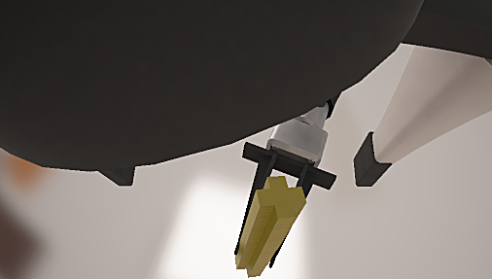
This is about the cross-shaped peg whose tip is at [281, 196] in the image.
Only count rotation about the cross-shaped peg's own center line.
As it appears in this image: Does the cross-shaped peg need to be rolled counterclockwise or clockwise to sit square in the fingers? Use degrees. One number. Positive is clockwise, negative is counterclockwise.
31

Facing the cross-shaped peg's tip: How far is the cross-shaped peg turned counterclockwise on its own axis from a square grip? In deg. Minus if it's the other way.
31
